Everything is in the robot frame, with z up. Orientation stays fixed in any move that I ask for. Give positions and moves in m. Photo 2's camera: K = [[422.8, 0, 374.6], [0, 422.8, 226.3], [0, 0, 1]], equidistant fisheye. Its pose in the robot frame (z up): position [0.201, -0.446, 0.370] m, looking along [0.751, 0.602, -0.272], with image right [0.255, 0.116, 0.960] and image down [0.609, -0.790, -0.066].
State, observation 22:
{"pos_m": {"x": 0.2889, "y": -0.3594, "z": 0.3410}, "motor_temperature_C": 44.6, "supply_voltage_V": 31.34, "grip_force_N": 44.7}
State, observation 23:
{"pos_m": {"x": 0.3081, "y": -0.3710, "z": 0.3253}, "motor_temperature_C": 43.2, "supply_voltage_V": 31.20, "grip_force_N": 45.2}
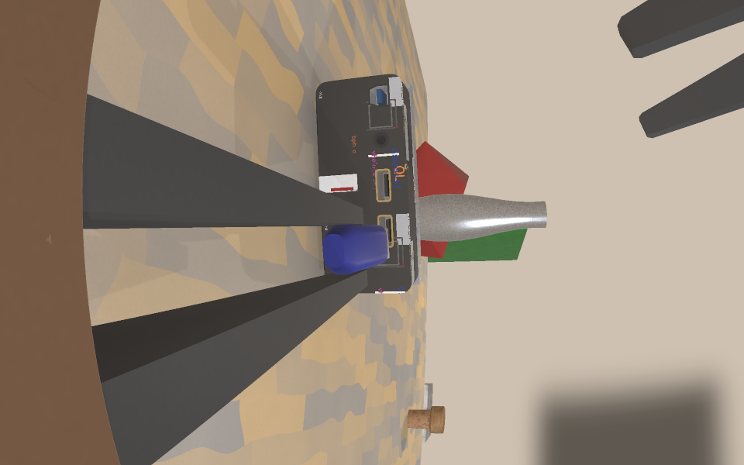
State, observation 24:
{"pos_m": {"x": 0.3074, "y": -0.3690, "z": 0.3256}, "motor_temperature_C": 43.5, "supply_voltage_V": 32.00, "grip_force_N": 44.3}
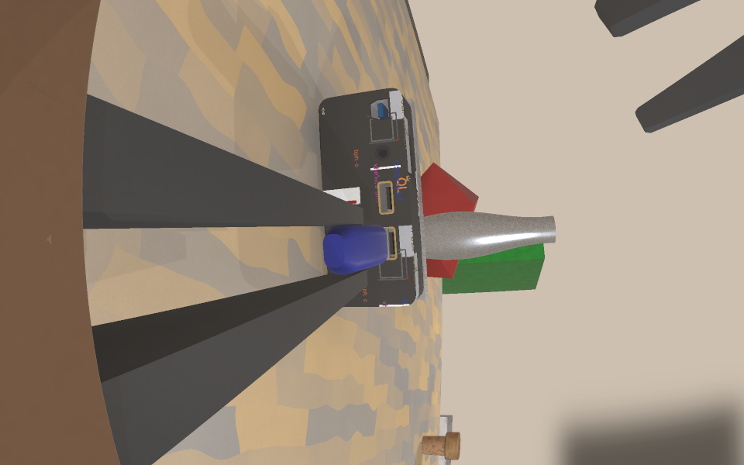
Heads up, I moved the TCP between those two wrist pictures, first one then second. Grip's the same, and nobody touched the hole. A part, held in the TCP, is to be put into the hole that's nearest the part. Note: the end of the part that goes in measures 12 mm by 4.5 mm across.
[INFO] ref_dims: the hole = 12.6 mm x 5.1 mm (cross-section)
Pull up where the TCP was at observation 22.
{"x": 0.2889, "y": -0.3594, "z": 0.3410}

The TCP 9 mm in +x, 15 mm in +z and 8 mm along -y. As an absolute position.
{"x": 0.3164, "y": -0.3770, "z": 0.3406}

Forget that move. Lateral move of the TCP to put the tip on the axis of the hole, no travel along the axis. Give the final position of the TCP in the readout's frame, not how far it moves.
{"x": 0.3077, "y": -0.3694, "z": 0.3248}
